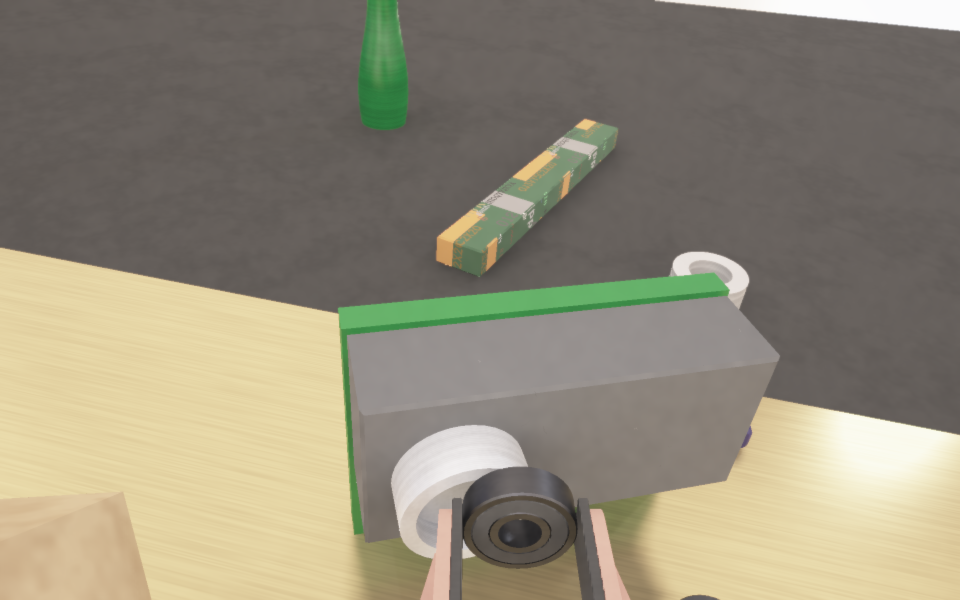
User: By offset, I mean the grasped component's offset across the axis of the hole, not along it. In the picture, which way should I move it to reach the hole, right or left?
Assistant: left
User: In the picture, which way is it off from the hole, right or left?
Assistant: right
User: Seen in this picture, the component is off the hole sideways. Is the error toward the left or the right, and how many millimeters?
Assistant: Toward the right, 8.2 mm
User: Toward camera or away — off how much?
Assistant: 2.5 mm toward the camera.
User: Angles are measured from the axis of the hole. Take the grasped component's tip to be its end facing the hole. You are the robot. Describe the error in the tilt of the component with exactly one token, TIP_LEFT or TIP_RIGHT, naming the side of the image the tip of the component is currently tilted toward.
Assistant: TIP_RIGHT
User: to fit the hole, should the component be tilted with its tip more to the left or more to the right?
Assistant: left
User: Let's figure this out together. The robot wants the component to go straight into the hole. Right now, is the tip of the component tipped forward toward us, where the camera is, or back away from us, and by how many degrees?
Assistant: Back away from us, 7 degrees.
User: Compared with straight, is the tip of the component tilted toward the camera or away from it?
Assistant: The tip is tilted 7° away from the camera.
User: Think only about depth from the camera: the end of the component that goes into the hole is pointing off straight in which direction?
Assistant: Away from the camera
